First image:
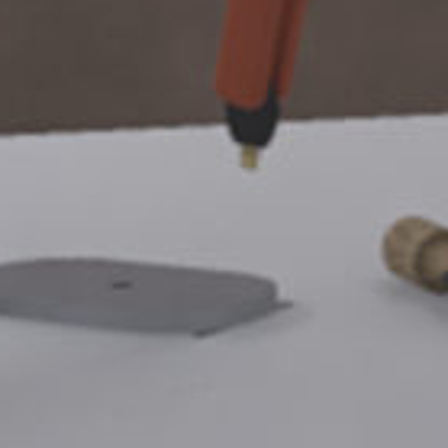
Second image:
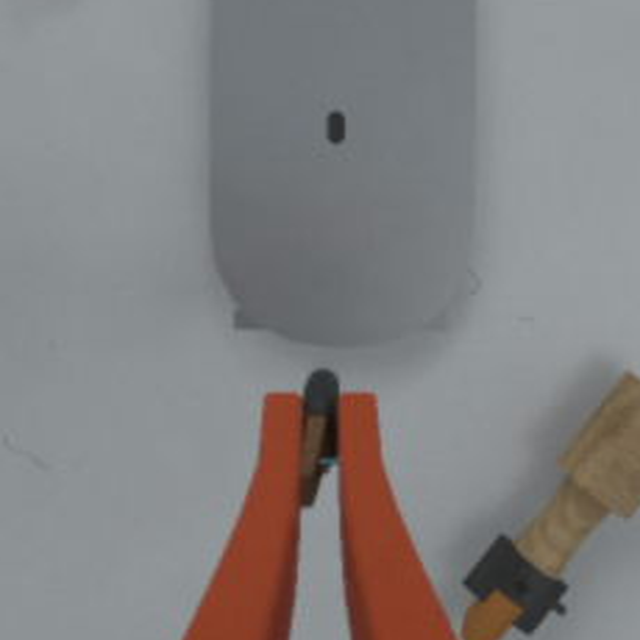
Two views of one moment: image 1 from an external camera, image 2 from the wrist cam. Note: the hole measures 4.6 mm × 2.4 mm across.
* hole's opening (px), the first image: x=120, y=285
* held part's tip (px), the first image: x=249, y=168
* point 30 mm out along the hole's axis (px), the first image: x=113, y=146
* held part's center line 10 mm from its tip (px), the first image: x=251, y=121
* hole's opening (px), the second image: x=336, y=127
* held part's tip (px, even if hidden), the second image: x=328, y=387
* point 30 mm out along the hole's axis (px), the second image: x=338, y=129
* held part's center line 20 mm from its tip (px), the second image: x=316, y=443
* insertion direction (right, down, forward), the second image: [0.00, -0.05, 1.00]
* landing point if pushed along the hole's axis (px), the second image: x=327, y=351
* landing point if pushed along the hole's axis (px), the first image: x=253, y=301
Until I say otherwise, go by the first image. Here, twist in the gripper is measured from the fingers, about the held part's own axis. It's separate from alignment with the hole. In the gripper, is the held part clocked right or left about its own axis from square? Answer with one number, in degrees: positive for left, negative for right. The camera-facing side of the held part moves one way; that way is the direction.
0
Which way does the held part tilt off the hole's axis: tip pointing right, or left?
left
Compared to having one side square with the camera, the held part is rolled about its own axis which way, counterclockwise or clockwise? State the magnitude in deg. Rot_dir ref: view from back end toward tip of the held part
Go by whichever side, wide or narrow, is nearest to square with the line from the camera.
Unclear from this view: somewhere between 69° clockwise and 6° counterclockwise. I'd look again from closer, or from another side.
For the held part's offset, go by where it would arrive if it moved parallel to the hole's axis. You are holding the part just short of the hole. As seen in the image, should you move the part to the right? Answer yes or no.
No
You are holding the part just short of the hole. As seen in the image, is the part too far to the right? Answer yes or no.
Yes
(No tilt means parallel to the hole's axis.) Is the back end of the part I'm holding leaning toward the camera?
Yes.
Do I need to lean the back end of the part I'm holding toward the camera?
No.
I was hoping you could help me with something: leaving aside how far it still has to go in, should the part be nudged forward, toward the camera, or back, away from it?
back
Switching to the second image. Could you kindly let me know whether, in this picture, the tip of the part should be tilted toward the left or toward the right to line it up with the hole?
The tip should be tilted toward the left.
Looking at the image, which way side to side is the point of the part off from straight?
Right
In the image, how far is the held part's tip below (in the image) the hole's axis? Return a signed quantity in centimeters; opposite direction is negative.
3.50
